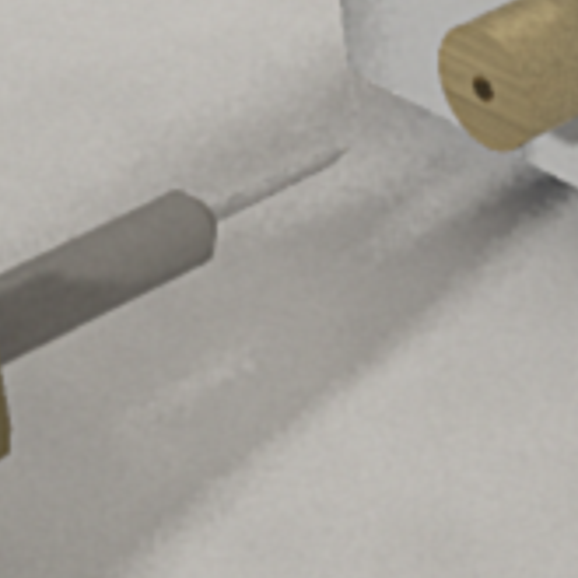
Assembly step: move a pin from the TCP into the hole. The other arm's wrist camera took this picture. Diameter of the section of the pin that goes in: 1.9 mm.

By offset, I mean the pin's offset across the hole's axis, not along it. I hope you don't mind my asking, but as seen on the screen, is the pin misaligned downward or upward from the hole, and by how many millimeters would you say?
Upward, 0.6 mm
